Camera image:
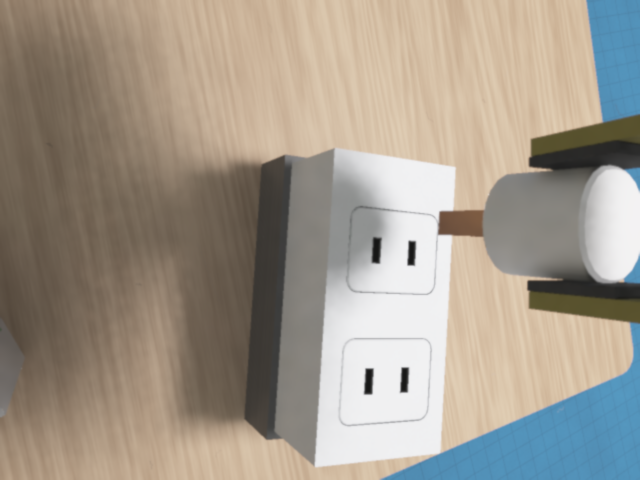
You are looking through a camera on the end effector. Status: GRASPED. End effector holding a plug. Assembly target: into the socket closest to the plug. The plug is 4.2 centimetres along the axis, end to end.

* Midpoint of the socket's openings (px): [394, 251]
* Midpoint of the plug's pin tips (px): [455, 224]
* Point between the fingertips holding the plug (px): [559, 225]
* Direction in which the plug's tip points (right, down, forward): [-0.58, -0.03, 0.81]
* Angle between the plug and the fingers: 11 degrees
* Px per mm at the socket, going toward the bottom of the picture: 3.3

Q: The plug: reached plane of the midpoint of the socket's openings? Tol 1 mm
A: No
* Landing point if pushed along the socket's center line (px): [401, 227]
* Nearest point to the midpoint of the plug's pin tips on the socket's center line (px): [447, 252]

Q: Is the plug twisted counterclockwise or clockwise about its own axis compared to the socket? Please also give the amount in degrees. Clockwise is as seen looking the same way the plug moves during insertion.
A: Counterclockwise, 3 degrees

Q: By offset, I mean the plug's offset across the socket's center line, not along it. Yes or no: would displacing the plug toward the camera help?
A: Yes

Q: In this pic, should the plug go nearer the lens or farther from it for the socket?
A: Nearer

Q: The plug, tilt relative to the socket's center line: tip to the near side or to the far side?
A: Near side

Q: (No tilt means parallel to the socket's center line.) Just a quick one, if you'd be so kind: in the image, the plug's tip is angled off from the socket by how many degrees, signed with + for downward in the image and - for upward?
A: -2°

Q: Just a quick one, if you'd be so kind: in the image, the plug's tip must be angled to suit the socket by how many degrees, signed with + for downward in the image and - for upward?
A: +2°
